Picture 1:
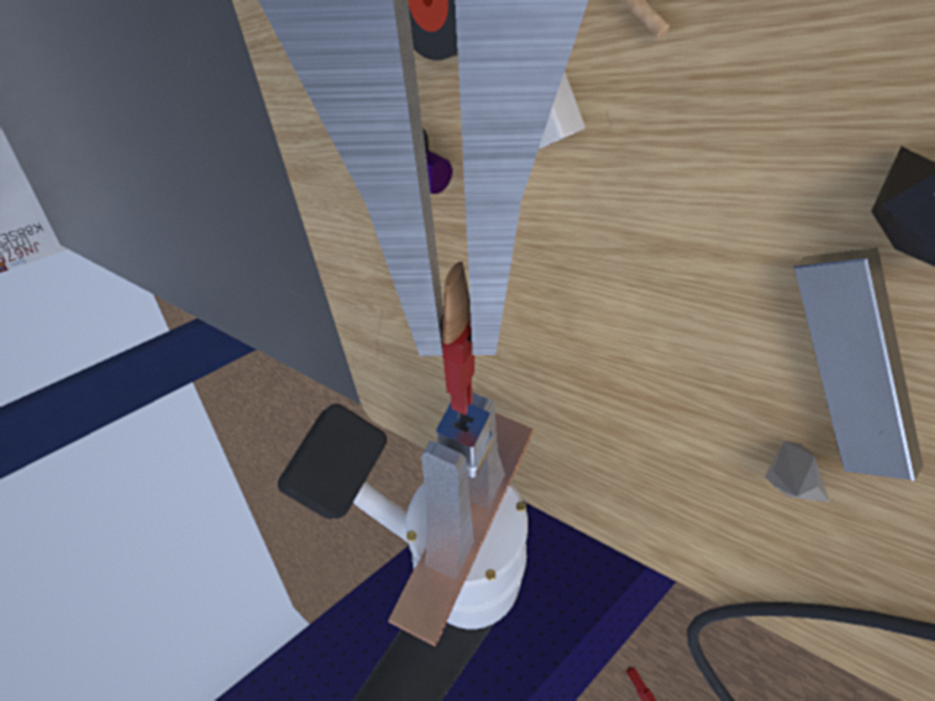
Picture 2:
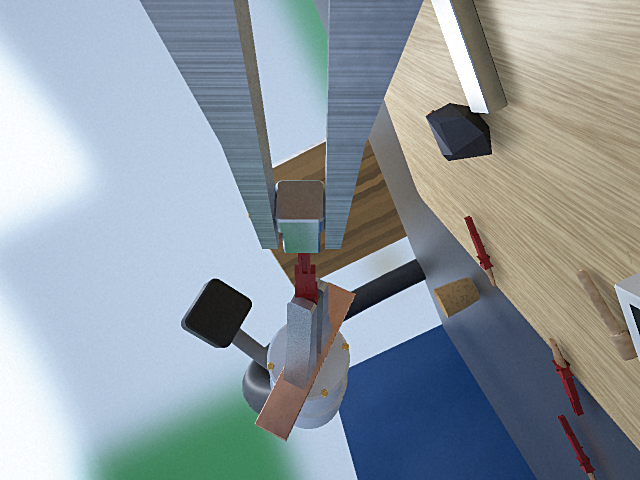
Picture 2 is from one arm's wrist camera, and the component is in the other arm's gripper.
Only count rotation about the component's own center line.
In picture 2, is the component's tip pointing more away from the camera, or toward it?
Toward

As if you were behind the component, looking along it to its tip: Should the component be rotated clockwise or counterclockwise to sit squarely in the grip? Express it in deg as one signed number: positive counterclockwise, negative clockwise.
26

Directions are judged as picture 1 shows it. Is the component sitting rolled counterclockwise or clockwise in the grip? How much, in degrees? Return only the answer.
26° clockwise
